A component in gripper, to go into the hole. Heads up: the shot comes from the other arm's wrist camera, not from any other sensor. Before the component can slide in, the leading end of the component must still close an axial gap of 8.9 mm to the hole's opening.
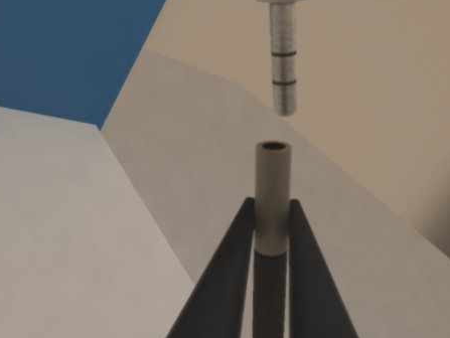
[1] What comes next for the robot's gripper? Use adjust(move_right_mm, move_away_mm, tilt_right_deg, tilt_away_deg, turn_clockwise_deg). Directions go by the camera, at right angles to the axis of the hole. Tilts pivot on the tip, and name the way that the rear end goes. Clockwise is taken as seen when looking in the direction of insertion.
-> adjust(-2.8, -1.7, 4, 9, 0)
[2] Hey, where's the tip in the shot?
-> (285, 113)
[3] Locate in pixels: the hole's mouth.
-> (273, 146)
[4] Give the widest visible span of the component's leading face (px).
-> 16 px
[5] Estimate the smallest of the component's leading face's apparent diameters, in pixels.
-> 6 px
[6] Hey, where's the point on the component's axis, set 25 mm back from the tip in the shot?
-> (282, 20)
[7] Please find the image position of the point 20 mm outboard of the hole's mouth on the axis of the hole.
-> (275, 73)
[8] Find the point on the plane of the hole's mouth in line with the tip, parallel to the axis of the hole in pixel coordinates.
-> (284, 144)
